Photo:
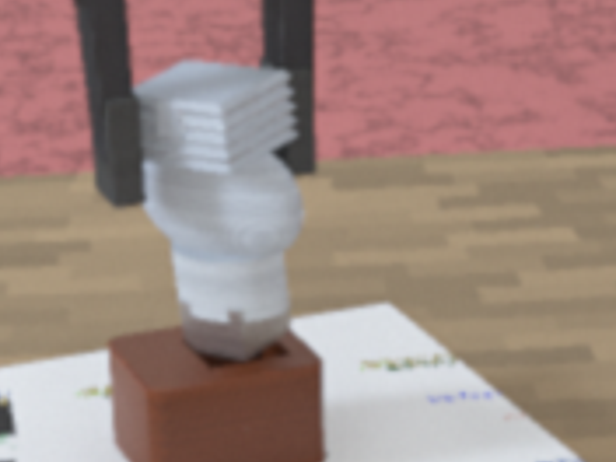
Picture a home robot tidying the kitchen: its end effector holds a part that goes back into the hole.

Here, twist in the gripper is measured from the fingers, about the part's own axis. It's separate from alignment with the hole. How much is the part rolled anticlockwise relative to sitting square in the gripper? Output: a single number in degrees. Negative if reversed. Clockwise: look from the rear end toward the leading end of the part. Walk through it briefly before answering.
Across its leading end, its midline runs from [215, 337] to [265, 347]
Square in the fingers, that would run from [229, 331] to [251, 353]
So it's rolled about 32° anticlockwise
Answer: 32
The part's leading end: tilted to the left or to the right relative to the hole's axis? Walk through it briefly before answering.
Leading end at [240, 342]
50 mm back along its center line: [209, 136]
If it were straight, that would be at [233, 131]
The difference has a component of 23.3 px to the left
At about 4.55 px/mm, that's 23.3 / 4.55 = 5.1 mm
Its rear end leans asin(5.1 / 50) = 6° that way, so its leading end points to the right
Answer: Right
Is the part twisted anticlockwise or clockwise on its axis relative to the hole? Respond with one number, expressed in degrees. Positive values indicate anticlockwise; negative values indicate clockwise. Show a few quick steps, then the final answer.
Across its leading end, its midline runs from [215, 337] to [265, 347]
Matched to the hole, that would run from [229, 331] to [251, 353]
So it's rolled about 32° anticlockwise
Answer: 32
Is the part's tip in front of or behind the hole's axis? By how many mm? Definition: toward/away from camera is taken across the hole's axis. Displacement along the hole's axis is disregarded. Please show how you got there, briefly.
Leading end at [240, 342], hole at [236, 346]
Gap along the axis ≈ 2.3 mm
Pushed straight in, it lands at [240, 351]
Its miss has a component of 5.2 px toward the viewer
Scale that way ≈ 1.63 px/mm
Offset = 5.2 / 1.63 = 3.2 mm
Answer: 3.2 mm in front
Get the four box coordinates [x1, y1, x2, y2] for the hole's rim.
[181, 325, 292, 369]
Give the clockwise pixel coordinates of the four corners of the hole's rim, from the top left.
[181, 338], [261, 325], [292, 354], [209, 369]
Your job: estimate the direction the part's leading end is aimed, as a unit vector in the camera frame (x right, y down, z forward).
[0.16, 0.87, 0.47]
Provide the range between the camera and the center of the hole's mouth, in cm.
52.4 cm
